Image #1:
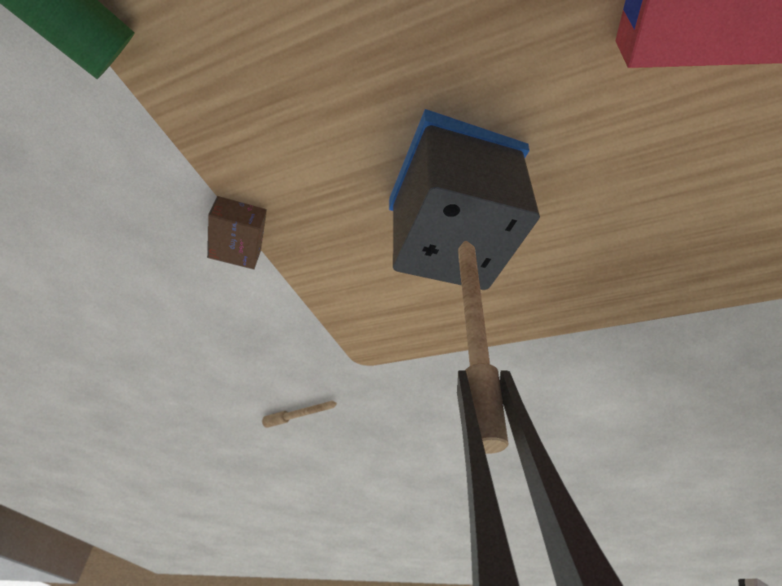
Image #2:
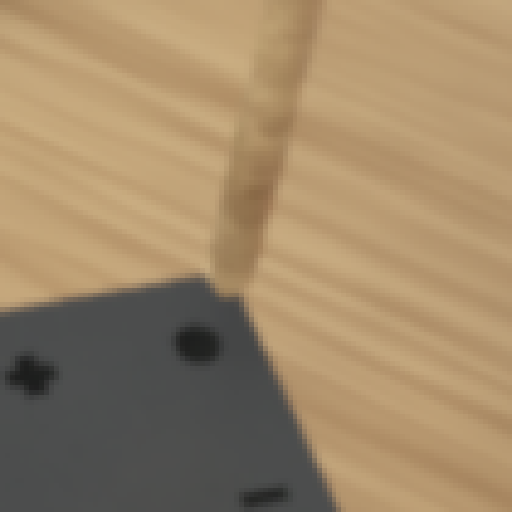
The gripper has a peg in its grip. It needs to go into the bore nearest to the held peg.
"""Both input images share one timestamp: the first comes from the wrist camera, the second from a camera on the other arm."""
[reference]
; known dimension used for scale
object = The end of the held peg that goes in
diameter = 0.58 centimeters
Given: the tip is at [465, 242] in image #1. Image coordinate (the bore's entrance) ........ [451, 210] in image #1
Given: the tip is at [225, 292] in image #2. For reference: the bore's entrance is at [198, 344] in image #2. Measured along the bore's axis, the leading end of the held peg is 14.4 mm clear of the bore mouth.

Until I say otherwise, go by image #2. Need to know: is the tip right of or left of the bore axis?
right

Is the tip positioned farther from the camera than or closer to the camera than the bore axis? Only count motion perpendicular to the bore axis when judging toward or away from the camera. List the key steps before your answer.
Image #2: tip at [225, 292], bore at [198, 344]
Image #1: tip at [465, 242], bore at [451, 210]
Let g be the gap along the axis, d the offset away from image #2's camera, and s the offset to the right in image #2
s ≈ 1.7 mm
In image #2 it looks 6.5 mm out along the axis: 0.66 g + 0.75 d = 6.5
In image #1 it looks 11.4 mm out along the axis: 0.67 g - 0.62 d - 0.41 s = 11.4
Solving: g = 14.4 mm, d = -4.0 mm
Answer: closer
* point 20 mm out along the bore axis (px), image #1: [455, 250]
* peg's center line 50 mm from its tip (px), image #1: [480, 367]
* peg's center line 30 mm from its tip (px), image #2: [272, 94]
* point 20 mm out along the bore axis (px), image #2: [224, 229]
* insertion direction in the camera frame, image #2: [-0.08, 0.52, 0.85]
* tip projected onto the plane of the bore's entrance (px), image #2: [205, 372]
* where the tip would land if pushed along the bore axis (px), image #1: [462, 214]

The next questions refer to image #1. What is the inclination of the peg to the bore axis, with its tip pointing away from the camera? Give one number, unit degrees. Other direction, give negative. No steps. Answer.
0

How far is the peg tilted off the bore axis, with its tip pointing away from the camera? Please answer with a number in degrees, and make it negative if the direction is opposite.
0
